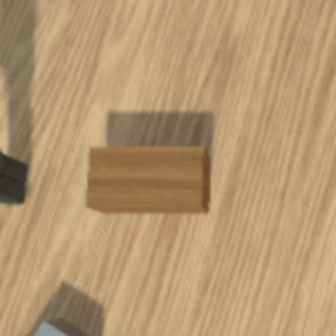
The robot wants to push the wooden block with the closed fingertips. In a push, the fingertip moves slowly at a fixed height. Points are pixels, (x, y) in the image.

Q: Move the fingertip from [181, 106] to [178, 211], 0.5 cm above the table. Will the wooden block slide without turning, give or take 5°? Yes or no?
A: No

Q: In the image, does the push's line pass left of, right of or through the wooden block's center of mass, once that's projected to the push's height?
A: Right of it

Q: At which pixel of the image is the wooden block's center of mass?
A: [151, 181]

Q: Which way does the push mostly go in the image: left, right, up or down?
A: down
